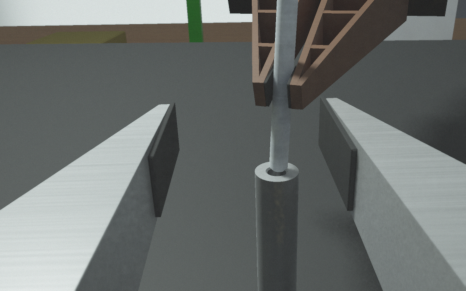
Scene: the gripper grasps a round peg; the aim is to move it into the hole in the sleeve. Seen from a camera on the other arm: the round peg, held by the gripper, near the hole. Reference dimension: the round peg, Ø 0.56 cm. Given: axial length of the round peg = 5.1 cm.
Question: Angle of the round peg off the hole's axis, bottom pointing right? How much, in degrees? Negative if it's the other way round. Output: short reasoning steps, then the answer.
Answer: Bottom at (278, 169)
30 mm back along its center line: (283, 72)
If it were straight, that would be at (278, 74)
The difference has a component of 5.3 px right
At about 3.57 px/mm, that's 5.3 / 3.57 = 1.5 mm
Its back end leans asin(1.5 / 30) = 3° that way, so its bottom points left
Final answer: -3

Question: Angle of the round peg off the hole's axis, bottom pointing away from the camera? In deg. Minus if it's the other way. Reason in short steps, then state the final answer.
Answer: If it were straight, the round peg would be seen about 62° from end-on
It's seen about 67° from end-on
Its back end leans 67 - 62 = 5° away from the camera, so its bottom points toward the camera
Final answer: -5
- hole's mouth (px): (276, 171)
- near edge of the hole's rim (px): (276, 175)
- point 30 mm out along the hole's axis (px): (276, 75)

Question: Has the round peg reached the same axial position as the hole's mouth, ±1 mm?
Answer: yes
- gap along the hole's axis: 0.3 mm
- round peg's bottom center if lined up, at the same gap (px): (276, 170)
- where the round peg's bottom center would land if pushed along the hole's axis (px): (278, 170)
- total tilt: 5°
